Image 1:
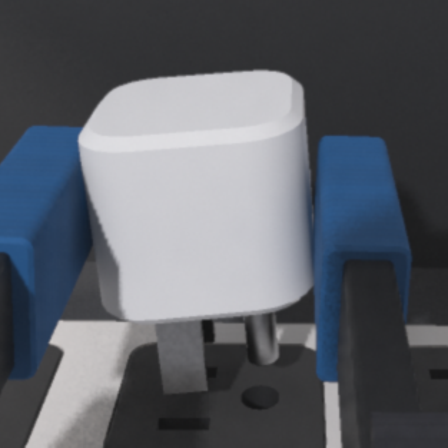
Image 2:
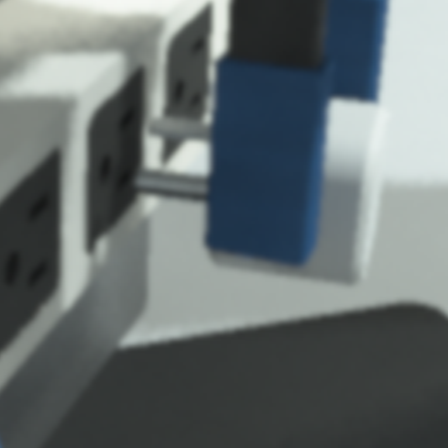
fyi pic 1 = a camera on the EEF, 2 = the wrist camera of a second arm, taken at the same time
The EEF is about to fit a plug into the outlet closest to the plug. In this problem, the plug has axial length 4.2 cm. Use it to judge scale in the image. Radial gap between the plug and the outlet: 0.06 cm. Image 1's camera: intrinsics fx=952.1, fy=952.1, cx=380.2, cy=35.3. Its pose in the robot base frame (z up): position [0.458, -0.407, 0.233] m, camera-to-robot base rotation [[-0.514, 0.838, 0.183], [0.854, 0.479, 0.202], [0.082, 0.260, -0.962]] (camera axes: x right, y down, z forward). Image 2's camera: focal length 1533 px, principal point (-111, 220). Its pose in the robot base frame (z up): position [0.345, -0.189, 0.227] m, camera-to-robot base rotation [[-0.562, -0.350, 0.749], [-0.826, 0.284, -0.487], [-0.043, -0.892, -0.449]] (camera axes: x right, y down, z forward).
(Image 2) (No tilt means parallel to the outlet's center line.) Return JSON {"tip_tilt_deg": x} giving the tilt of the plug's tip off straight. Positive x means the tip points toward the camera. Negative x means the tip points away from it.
{"tip_tilt_deg": 6}
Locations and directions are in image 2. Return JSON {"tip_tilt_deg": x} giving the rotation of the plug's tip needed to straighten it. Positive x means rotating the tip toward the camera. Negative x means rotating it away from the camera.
{"tip_tilt_deg": -6}
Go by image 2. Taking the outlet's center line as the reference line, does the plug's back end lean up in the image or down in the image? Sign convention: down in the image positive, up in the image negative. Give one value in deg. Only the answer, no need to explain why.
-3
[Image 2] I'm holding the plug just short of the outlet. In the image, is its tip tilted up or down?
Down
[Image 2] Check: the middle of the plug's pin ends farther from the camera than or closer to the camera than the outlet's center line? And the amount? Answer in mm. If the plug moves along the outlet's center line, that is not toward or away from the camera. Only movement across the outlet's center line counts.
0 mm
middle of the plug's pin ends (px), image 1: (225, 362)
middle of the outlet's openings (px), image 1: (222, 397)
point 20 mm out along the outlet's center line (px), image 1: (225, 280)
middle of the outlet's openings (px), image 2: (116, 158)
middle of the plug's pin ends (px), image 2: (143, 166)
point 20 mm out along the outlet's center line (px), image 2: (217, 176)
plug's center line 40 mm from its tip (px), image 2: (361, 193)
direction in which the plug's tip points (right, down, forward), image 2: [-0.93, -0.14, 0.34]
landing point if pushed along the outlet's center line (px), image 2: (115, 161)
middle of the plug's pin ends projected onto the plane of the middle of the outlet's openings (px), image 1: (224, 395)
